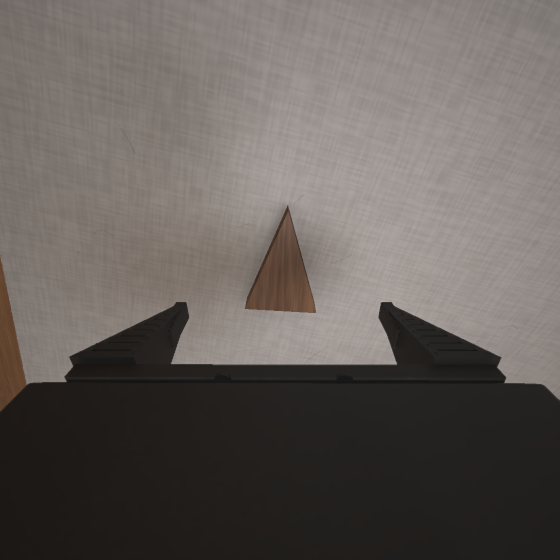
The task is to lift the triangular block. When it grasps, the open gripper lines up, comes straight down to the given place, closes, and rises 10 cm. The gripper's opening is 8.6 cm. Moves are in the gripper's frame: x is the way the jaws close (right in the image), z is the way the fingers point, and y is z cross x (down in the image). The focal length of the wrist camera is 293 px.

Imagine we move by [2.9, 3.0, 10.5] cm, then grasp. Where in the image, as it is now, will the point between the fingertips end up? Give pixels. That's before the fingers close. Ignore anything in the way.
[318, 269]

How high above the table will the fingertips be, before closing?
0.4 cm

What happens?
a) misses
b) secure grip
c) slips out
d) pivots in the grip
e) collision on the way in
e

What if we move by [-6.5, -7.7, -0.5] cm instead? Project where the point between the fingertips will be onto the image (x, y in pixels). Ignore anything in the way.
[79, 115]

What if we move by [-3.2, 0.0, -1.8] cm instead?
[203, 335]

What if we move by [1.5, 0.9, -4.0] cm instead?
[326, 396]

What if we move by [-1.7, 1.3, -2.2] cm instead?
[241, 366]
